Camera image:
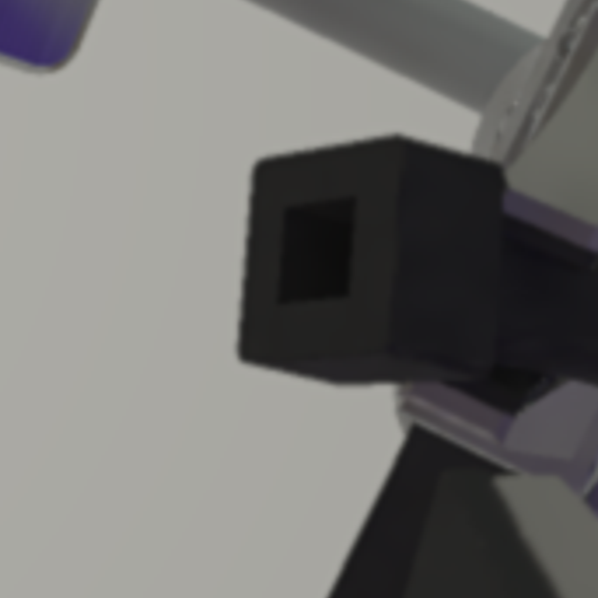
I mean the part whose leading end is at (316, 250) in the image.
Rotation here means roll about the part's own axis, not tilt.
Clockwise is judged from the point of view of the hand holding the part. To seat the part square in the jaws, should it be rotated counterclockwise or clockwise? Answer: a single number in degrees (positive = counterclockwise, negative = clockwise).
30
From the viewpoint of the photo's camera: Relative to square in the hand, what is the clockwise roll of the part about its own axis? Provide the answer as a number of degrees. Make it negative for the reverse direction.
-30
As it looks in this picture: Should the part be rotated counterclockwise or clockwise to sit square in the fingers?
clockwise
